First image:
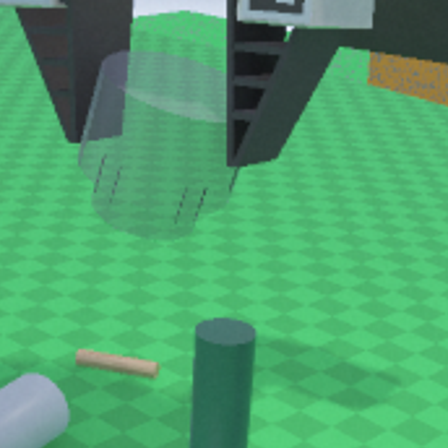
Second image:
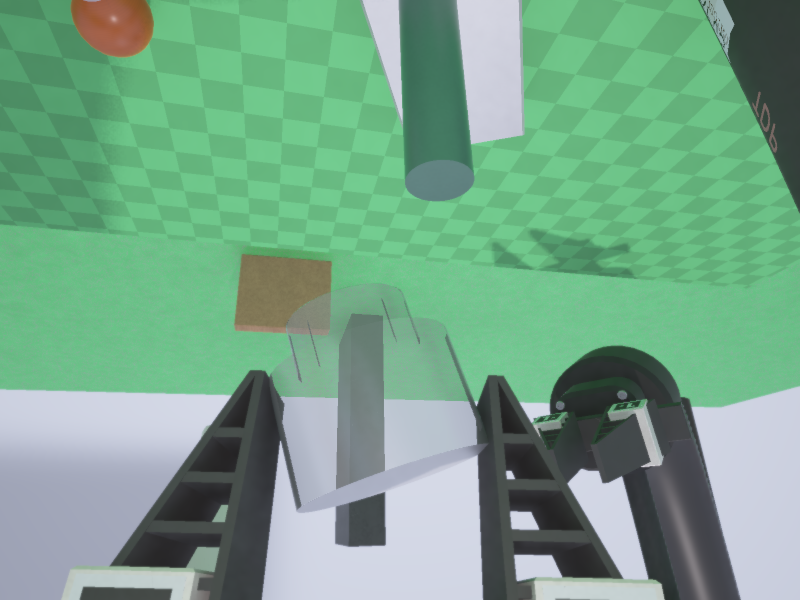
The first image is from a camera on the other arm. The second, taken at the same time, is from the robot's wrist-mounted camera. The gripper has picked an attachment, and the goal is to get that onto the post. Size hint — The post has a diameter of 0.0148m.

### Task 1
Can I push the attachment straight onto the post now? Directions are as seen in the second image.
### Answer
Not yet. Tilt the attachment's tail end 16° to the left, pivoting on its leading end. Shift the attachment 20.1 mm to the right and 6.4 mm toward the viewer. Then slide it straight on.
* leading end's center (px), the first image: [142, 212]
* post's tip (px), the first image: [225, 331]
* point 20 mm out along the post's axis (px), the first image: [230, 253]
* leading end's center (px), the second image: [346, 313]
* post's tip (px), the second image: [439, 181]
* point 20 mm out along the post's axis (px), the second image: [445, 265]
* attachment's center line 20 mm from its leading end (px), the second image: [374, 407]
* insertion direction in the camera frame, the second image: [-0.03, -0.92, 0.40]
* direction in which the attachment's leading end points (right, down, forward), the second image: [-0.31, -0.86, 0.40]
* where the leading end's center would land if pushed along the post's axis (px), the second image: [348, 200]
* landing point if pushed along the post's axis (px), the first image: [140, 318]
